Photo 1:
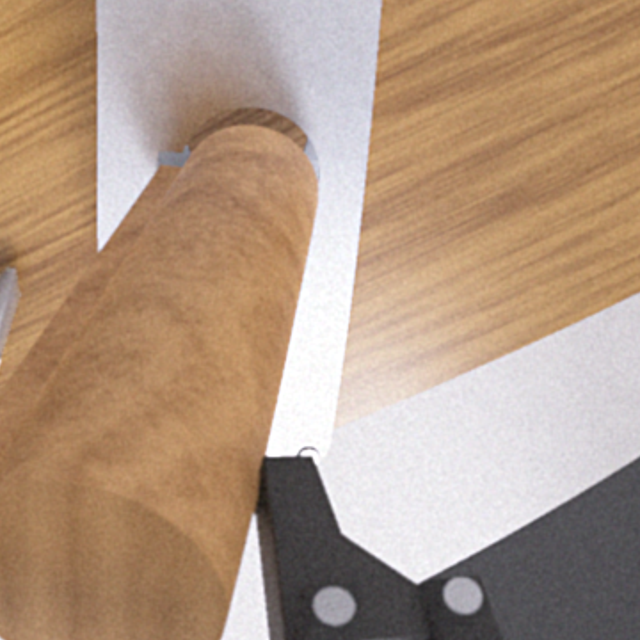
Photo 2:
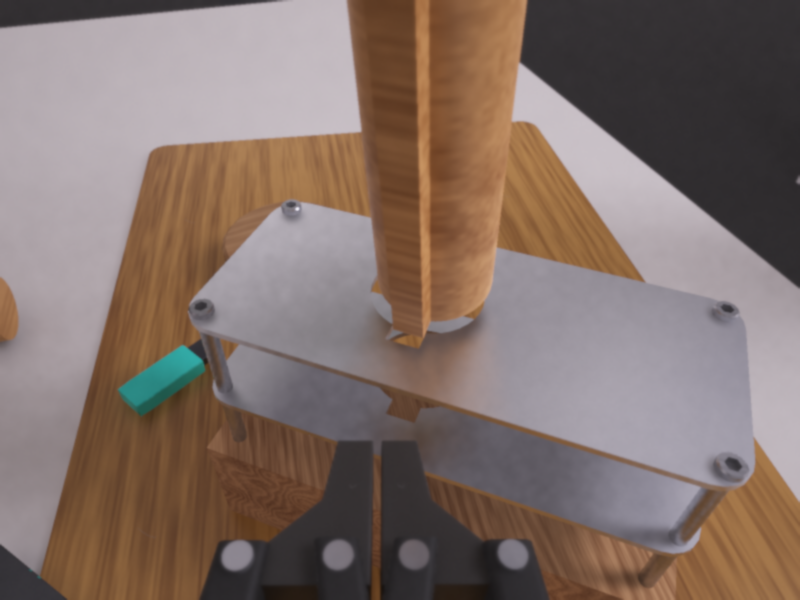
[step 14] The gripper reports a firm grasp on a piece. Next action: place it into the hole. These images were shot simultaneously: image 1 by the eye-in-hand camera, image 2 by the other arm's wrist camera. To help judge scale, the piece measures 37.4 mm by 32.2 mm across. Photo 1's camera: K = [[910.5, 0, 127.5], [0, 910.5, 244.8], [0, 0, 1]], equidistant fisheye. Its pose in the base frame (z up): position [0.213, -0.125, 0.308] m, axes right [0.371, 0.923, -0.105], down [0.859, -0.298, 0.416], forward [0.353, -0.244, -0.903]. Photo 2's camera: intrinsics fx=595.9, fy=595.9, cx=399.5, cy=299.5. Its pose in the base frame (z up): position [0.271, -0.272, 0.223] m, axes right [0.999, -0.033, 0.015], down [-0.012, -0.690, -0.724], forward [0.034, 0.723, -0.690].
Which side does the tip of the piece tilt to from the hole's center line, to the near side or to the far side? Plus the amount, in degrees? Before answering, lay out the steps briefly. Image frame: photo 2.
If it were straight, the piece would be seen about 49° from end-on
It's seen about 40° from end-on
Its rear end leans 49 - 40 = 9° to the near side, so its tip points to the far side
=> 9 deg to the far side
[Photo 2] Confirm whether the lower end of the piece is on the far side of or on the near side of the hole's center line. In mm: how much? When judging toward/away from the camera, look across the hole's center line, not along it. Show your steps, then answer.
Photo 2: tip at (434,275), hole at (427,291)
Photo 1: tip at (249,192), hole at (249,175)
Let g be the gap along the axis, d the offset away from photo 2's camera, and s the offset to the right in photo 2
s ≈ 1.7 mm
In photo 2 it looks 4.7 mm out along the axis: 0.73 g + 0.68 d = 4.7
In photo 1 it looks -0.2 mm across the axis (right is positive): 0.99 d + 0.16 s = -0.2
Solving: g = 6.9 mm, d = -0.5 mm
=> 0.5 mm to the near side
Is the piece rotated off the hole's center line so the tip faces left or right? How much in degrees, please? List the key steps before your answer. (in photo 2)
Tip at (434,275)
50 mm back along its center line: (435,125)
If it were straight, that would be at (447,107)
The difference has a component of 10.4 px left
At about 4.55 px/mm, that's 10.4 / 4.55 = 2.3 mm
Its rear end leans asin(2.3 / 50) = 3° that way, so its tip points right
=> 3 deg right
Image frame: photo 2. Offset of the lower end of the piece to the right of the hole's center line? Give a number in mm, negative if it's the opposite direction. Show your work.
Tip at (434,275), hole at (427,291)
Gap along the axis ≈ 6.9 mm
Pushed straight in, it lands at (433,293)
Its miss has a component of 5.7 px right
Scale that way ≈ 3.45 px/mm
Offset = 5.7 / 3.45 = 1.7 mm
=> 1.7
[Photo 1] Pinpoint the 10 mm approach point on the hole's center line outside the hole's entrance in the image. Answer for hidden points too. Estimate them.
(250,190)
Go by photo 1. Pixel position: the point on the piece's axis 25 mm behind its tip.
(233,234)
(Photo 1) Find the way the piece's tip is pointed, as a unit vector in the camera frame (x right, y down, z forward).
[0.26, -0.40, 0.88]
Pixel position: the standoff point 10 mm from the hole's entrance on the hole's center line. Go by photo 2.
(429,265)
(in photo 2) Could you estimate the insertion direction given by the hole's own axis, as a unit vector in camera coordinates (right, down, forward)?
[-0.02, 0.72, 0.69]
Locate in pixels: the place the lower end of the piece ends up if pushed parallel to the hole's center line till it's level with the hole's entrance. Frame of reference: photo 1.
(249,181)
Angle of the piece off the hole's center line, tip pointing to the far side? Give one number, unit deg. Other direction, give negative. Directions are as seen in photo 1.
1
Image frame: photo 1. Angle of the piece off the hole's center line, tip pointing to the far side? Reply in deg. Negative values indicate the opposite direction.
1
